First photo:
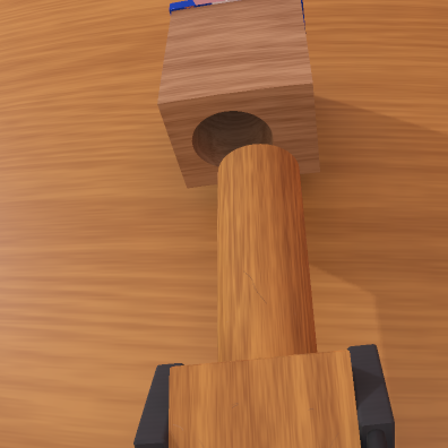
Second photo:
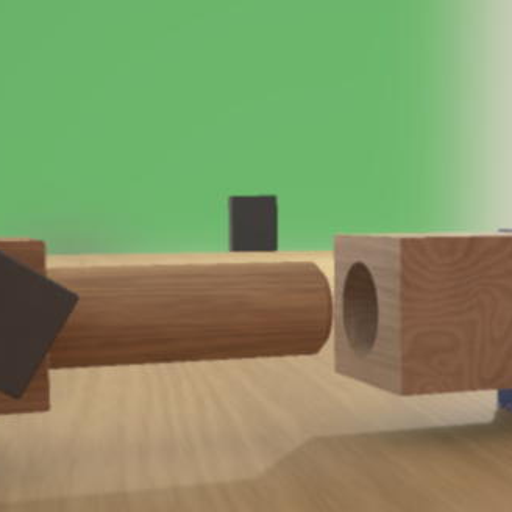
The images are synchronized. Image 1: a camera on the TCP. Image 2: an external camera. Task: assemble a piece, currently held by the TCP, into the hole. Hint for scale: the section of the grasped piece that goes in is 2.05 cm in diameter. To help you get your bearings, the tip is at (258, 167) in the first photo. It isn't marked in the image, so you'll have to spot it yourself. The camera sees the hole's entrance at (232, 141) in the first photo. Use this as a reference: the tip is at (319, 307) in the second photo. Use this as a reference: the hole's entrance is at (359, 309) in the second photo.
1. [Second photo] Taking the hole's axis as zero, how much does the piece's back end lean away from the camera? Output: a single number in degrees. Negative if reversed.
0
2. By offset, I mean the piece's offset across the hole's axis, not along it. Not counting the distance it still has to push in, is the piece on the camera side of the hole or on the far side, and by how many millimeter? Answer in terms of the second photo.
On the camera side, 7 mm.
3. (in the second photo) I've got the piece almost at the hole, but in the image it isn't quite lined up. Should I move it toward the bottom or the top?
bottom
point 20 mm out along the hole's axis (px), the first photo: (232, 196)
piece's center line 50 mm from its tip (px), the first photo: (266, 344)
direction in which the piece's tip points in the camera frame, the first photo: [-0.07, -0.88, 0.46]
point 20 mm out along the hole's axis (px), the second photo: (276, 312)
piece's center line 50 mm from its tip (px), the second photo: (90, 316)
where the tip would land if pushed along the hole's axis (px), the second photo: (371, 305)
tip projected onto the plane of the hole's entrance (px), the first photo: (257, 134)
